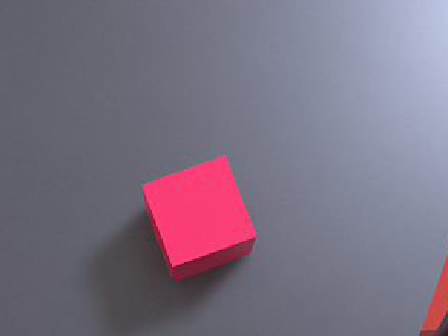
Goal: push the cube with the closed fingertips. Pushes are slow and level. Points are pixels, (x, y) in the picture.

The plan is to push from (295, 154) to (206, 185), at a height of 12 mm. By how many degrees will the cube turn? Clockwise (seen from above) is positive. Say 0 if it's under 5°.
-32
